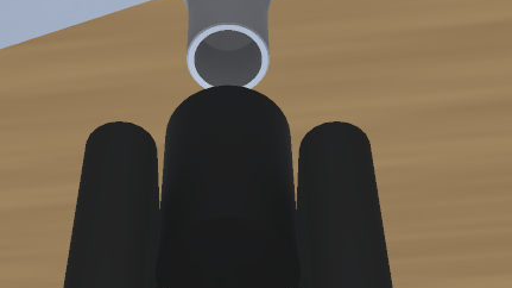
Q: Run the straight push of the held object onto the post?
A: Yes. It's lined up and straight, so push it straight on.
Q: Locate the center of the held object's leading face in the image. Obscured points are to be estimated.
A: (228, 137)
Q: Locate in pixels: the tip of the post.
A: (228, 60)
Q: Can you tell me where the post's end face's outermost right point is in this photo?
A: (269, 60)
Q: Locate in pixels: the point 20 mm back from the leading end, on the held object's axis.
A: (228, 249)
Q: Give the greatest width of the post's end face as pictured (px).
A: 83 px
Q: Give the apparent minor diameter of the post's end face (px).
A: 72 px
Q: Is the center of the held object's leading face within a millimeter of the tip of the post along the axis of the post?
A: No
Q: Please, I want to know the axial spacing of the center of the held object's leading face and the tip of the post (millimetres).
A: 16.8 mm
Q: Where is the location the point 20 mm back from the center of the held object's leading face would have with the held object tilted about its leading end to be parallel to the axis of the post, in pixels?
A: (228, 249)
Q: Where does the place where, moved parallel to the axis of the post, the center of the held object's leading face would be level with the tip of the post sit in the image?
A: (228, 61)
